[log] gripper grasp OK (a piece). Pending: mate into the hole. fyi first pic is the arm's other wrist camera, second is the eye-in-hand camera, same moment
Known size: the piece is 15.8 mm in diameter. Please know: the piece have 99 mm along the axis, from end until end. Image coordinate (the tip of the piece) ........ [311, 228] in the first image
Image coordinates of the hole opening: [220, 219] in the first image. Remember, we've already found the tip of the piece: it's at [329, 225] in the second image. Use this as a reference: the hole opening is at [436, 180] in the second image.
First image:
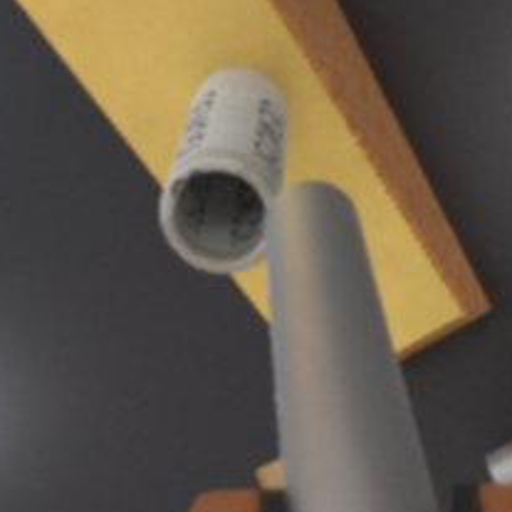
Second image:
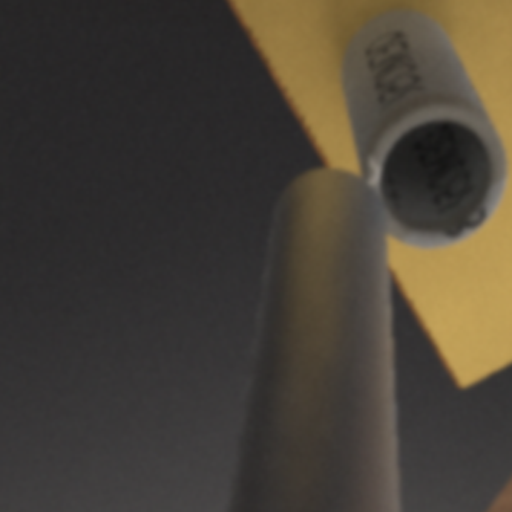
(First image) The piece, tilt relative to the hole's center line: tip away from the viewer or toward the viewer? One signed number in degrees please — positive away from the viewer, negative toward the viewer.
1

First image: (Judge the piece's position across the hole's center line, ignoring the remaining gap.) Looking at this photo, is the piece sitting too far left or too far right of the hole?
It's sitting too far right.

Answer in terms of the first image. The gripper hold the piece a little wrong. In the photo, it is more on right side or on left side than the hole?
Right side

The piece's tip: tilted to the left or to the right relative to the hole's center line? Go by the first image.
Left

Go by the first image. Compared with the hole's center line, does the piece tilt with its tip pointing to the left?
Yes

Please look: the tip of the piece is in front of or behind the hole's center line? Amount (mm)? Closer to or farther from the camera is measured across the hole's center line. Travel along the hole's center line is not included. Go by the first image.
In front, 5.1 mm

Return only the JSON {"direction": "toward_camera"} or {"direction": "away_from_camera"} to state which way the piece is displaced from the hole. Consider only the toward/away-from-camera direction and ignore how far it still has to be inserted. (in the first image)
{"direction": "toward_camera"}

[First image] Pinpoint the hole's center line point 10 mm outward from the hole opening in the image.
[215, 244]

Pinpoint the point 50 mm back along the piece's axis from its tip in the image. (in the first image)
[340, 396]

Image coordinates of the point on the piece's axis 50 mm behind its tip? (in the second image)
[318, 419]

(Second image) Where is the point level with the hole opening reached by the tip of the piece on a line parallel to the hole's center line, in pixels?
[325, 198]

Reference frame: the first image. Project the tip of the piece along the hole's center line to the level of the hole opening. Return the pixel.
[312, 204]
